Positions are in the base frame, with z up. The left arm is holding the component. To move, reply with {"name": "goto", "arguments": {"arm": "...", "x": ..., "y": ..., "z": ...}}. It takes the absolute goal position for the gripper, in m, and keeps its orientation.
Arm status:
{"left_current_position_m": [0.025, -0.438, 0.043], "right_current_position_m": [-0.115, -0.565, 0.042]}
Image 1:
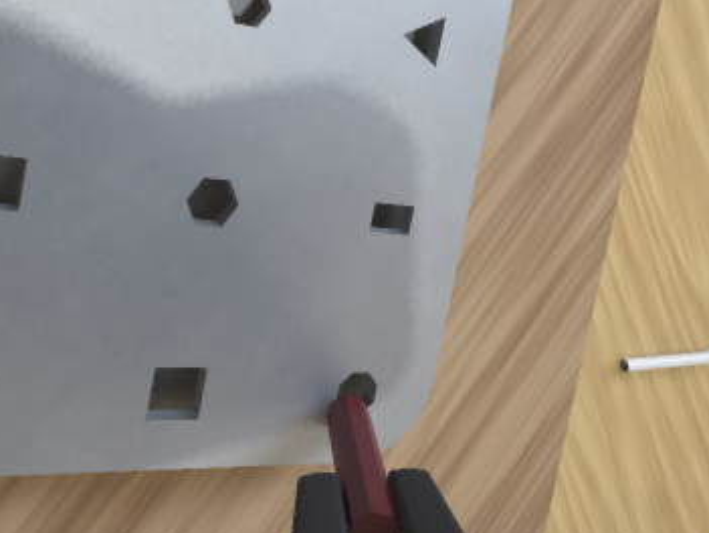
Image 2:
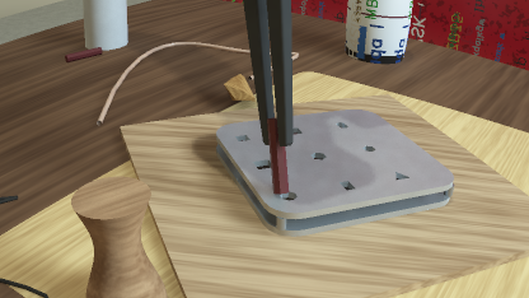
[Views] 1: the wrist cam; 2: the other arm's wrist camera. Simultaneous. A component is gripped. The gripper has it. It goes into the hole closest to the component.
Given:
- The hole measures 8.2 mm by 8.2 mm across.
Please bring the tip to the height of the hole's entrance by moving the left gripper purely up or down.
{"name": "goto", "arguments": {"arm": "left", "x": 0.025, "y": -0.438, "z": 0.042}}
